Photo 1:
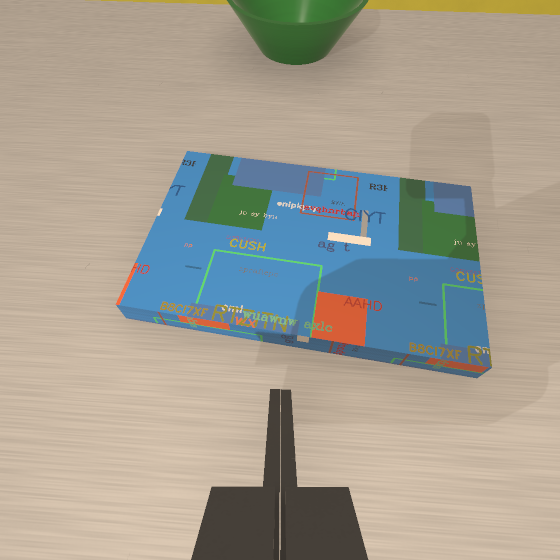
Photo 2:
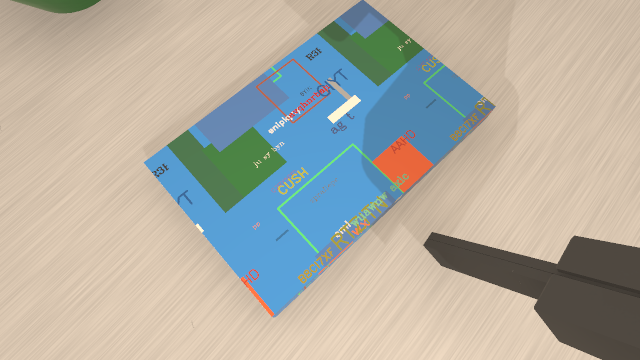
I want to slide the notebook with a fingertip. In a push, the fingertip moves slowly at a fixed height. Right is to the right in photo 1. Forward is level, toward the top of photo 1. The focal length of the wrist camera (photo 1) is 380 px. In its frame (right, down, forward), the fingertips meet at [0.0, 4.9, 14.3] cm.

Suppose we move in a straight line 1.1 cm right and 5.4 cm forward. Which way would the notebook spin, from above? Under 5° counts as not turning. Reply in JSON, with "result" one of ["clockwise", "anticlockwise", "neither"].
{"result": "neither"}

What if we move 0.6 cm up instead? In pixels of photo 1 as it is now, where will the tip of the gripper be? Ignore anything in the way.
[280, 406]

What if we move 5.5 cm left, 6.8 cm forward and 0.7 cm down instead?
[166, 269]
